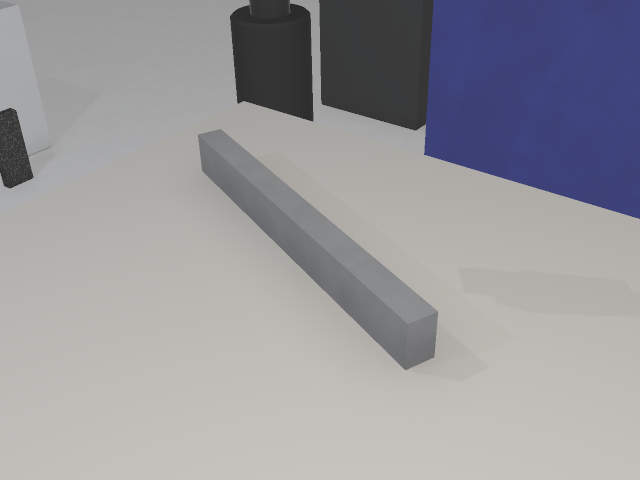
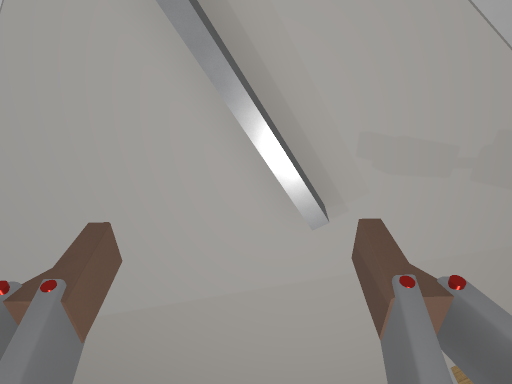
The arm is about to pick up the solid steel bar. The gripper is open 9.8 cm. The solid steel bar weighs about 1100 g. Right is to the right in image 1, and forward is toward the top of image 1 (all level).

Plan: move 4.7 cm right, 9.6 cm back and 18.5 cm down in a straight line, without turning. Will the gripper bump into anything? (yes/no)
yes
